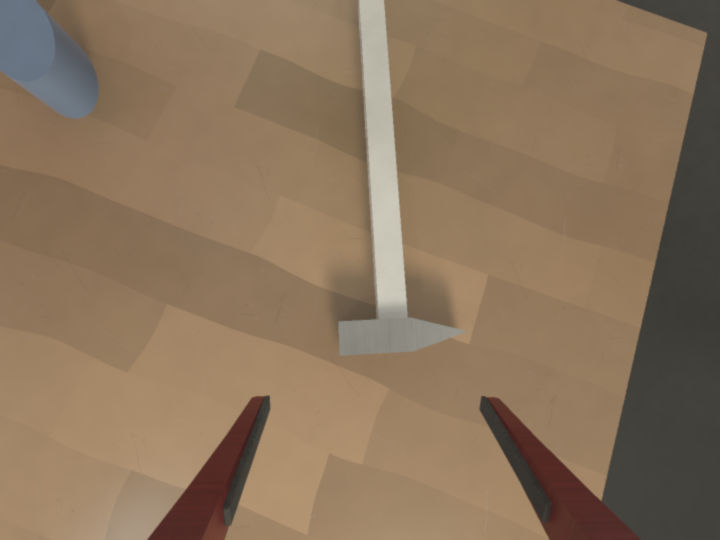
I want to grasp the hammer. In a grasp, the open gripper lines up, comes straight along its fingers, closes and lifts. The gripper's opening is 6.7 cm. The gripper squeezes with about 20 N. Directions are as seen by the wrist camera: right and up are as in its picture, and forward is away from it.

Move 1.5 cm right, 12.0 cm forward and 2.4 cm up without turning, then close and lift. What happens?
It's held firmly, and lifts cleanly.

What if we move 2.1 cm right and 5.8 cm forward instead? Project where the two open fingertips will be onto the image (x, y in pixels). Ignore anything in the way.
(344, 354) and (479, 355)

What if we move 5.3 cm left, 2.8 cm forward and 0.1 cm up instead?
(155, 370) and (324, 371)

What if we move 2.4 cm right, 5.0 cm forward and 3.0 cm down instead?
(350, 422) and (492, 422)

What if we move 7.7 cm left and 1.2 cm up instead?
(27, 364) and (242, 365)

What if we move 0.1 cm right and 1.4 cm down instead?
(274, 446) and (483, 446)
